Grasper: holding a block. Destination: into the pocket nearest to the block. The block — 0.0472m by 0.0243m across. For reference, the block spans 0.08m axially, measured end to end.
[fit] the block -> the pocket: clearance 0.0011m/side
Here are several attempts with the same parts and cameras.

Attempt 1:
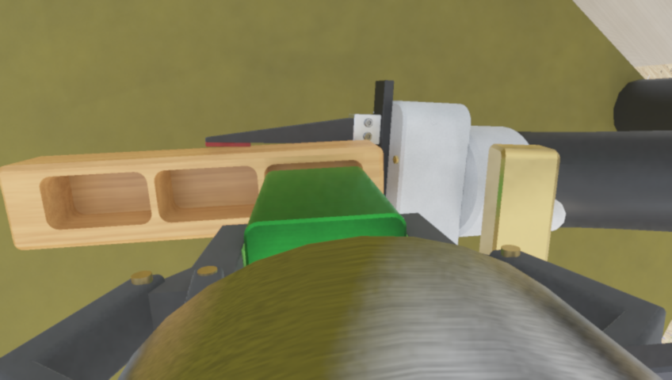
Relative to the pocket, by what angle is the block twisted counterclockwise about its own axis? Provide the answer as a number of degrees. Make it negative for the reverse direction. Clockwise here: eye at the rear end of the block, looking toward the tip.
0
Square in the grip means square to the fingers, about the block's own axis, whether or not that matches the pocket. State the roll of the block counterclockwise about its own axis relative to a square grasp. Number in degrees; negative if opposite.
0
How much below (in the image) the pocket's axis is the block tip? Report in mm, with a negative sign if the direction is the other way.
0
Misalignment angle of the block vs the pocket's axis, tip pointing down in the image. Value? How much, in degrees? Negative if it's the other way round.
0
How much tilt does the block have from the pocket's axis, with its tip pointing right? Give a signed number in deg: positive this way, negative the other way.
0
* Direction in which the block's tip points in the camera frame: [-0.09, -0.23, 0.97]
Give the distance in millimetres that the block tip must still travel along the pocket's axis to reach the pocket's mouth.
Can't tell exactly from nearly end-on: probably 3 to 25 mm. A look from the side would settle it.

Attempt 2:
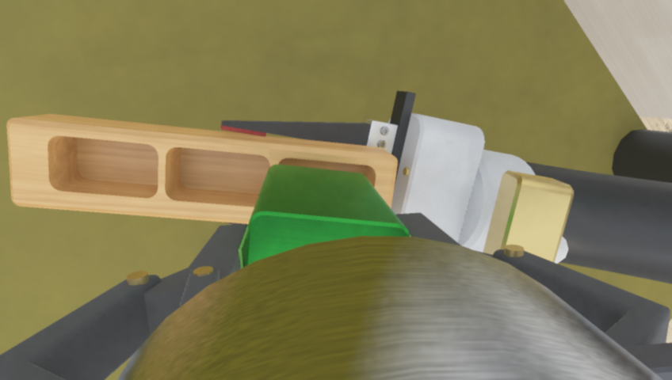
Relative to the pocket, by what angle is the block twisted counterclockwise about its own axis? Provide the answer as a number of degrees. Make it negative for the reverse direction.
-1
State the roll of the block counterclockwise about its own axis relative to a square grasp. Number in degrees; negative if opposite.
-9
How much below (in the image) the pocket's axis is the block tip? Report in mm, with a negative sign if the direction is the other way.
0
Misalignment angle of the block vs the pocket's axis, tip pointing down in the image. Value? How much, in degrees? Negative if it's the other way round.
0
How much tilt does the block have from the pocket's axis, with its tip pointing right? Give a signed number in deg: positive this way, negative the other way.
0
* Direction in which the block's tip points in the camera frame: [-0.09, -0.23, 0.97]
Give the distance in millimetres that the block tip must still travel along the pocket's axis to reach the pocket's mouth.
Can't tell exactly from nearly end-on: probably 2 to 24 mm. A look from the side would settle it.

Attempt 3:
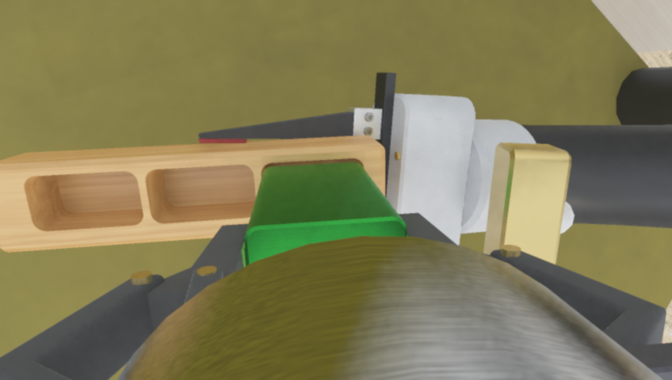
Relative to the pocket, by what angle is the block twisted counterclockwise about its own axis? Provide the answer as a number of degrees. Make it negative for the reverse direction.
0
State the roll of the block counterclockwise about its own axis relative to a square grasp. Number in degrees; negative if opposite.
0
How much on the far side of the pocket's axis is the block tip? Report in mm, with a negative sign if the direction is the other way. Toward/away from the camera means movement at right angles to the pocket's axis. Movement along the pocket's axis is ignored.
0
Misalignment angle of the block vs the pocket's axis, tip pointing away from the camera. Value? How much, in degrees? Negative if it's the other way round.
0
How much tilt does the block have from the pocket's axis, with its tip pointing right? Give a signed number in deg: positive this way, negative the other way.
0
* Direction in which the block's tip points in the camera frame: [-0.10, -0.27, 0.96]
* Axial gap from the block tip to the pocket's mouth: 3 mm

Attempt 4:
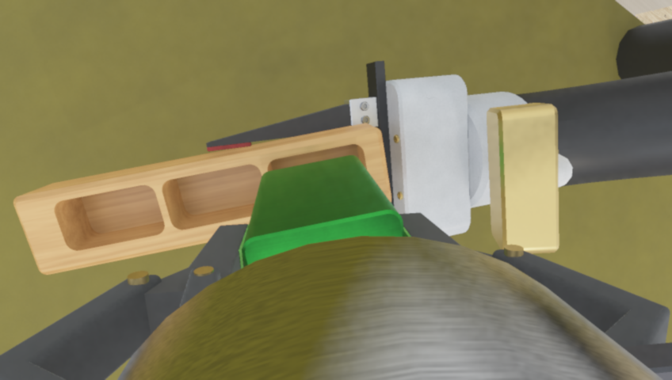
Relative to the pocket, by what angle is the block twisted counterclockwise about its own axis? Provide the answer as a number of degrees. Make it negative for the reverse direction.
0
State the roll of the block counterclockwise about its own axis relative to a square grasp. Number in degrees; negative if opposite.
8
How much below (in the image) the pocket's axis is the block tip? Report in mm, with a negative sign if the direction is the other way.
2
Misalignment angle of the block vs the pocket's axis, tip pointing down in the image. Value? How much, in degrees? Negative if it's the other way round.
-3
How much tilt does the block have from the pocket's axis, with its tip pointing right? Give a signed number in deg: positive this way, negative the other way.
-1
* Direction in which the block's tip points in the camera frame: [-0.10, -0.28, 0.95]
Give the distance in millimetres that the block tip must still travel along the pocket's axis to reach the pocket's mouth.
Can't tell exactly from nearly end-on: probably 6 to 28 mm. A look from the side would settle it.
